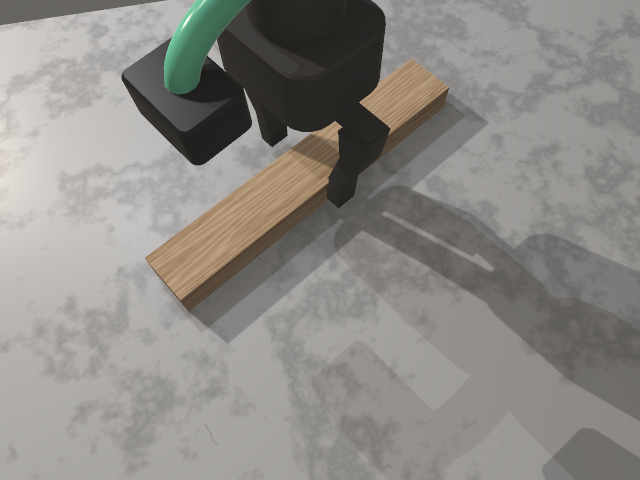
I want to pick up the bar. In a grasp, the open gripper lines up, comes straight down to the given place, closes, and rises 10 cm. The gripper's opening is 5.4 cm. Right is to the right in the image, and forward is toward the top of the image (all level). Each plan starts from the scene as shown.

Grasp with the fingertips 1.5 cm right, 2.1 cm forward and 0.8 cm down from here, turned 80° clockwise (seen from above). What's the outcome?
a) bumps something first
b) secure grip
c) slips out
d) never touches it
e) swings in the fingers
a

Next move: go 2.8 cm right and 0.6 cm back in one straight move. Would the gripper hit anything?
Yes.

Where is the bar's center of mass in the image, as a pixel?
(308, 175)

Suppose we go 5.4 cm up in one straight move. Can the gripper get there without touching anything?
Yes

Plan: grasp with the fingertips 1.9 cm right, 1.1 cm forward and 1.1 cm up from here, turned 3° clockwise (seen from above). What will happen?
The fingers miss it, and close on air.

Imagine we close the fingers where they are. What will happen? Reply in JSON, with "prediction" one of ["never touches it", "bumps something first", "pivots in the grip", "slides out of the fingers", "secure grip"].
{"prediction": "secure grip"}

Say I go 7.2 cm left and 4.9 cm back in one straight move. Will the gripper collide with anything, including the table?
Yes

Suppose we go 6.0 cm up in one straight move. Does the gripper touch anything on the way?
No

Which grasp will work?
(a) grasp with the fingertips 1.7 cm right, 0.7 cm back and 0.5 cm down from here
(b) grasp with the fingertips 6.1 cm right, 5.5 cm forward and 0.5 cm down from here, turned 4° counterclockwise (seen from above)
(b)

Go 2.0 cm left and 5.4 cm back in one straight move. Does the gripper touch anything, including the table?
Yes.
